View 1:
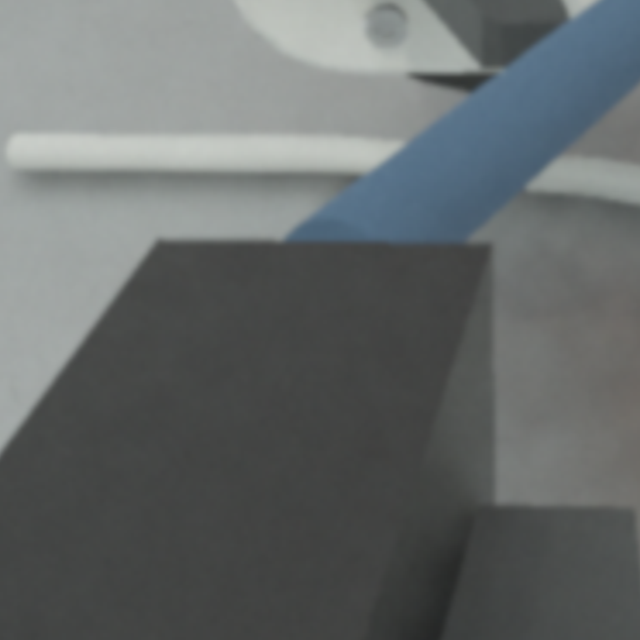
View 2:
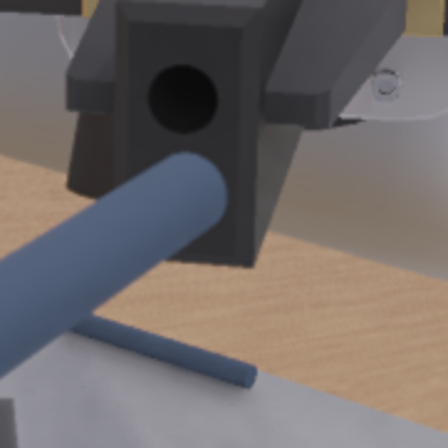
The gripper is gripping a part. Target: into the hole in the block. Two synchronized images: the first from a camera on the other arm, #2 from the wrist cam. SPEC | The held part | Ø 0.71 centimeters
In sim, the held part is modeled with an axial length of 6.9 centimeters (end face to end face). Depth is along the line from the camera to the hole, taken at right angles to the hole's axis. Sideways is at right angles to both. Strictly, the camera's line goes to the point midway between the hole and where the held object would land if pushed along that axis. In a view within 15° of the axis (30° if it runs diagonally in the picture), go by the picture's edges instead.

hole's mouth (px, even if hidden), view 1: (339, 422)
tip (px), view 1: (331, 278)
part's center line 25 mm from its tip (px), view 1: (486, 149)
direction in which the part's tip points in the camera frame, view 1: [-0.22, 0.25, -0.94]
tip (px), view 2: (189, 192)
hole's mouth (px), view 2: (182, 99)
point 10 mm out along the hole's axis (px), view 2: (166, 125)
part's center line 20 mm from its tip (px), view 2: (89, 258)
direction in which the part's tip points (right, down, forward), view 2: [0.43, -0.19, 0.88]
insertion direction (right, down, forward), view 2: [0.20, -0.23, 0.95]
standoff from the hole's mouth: 25 mm
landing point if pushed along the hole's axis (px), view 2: (227, 119)
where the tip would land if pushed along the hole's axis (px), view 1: (242, 457)
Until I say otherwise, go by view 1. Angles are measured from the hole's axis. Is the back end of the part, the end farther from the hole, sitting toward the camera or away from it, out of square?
Toward the camera
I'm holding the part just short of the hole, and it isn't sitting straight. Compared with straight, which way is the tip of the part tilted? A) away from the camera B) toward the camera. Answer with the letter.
A
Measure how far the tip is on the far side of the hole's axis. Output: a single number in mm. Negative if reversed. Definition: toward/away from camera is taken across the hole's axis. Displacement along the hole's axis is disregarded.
4
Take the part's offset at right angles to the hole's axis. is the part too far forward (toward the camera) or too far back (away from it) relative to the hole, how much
too far back, 4 mm
